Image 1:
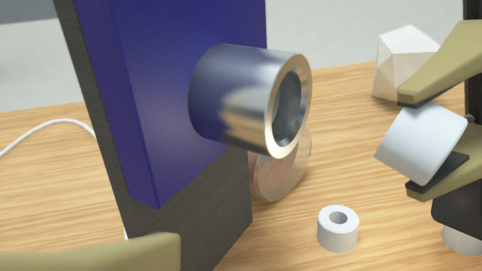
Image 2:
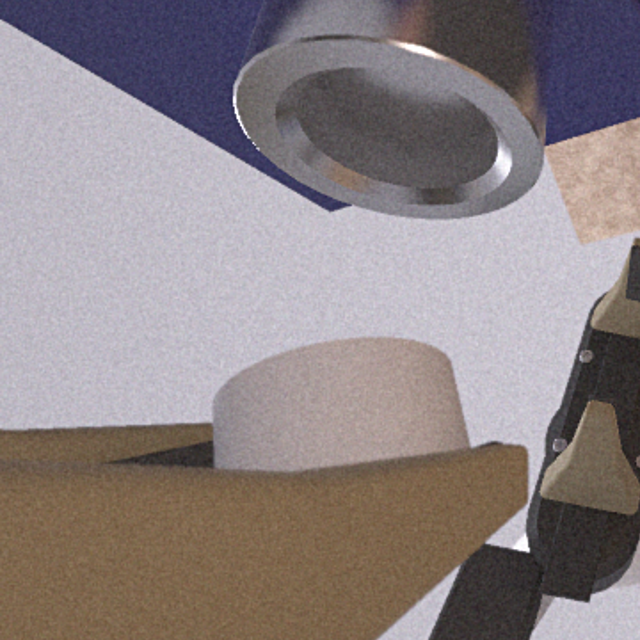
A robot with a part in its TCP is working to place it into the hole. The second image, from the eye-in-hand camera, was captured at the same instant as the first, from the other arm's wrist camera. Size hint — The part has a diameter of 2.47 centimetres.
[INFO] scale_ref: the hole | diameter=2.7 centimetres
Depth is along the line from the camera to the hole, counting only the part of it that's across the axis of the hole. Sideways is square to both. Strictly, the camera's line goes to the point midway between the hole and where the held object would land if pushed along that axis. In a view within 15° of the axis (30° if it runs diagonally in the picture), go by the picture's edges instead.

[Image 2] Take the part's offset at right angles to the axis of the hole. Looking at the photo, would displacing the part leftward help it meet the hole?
No
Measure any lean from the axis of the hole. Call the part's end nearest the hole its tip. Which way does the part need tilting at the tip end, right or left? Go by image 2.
Right
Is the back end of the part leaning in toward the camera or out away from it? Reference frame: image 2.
toward
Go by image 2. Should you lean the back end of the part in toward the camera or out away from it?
away
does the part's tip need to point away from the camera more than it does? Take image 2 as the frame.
no
